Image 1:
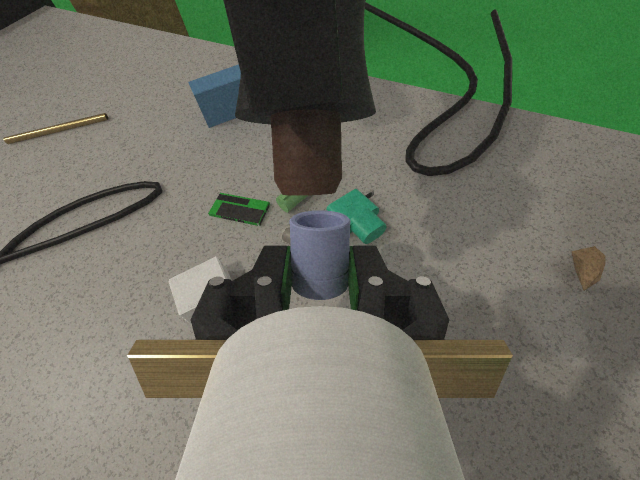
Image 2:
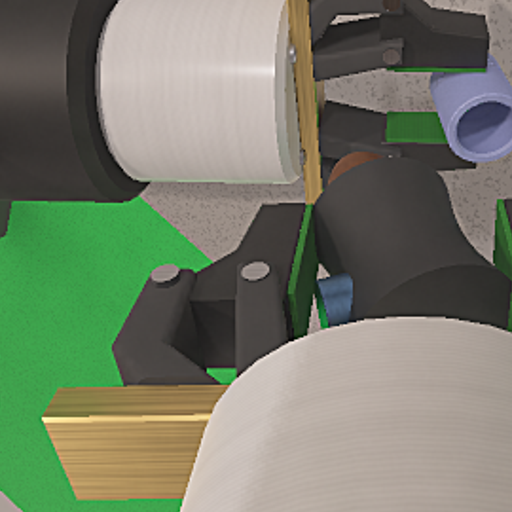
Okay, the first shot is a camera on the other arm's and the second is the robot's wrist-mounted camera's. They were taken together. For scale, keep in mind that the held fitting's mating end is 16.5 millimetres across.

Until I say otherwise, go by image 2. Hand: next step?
Tilt the held fitting's tail end 11° to the left, pivoting on its tip. Move the held fitting 34.9 mm to the right and 12.9 mm away from the viewer. Then slide it straight in.
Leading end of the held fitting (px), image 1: [308, 193]
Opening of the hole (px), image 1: [320, 219]
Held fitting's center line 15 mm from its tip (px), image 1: [306, 129]
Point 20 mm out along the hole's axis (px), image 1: [320, 164]
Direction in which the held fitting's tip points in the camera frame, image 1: [0.03, 0.98, 0.20]
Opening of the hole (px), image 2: [487, 129]
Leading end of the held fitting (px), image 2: [357, 174]
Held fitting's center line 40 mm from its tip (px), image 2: [415, 289]
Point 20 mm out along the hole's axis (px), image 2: [507, 173]
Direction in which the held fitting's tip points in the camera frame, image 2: [-0.32, -0.54, 0.77]
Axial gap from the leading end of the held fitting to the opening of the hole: 19.3 mm
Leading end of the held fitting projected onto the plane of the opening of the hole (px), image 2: [351, 130]
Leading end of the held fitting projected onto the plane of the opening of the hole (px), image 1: [309, 264]

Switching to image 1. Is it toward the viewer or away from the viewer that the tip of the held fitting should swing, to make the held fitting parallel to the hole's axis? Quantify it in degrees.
Away, 11°

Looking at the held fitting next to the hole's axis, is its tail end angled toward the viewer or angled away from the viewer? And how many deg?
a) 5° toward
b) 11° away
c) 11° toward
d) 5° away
b
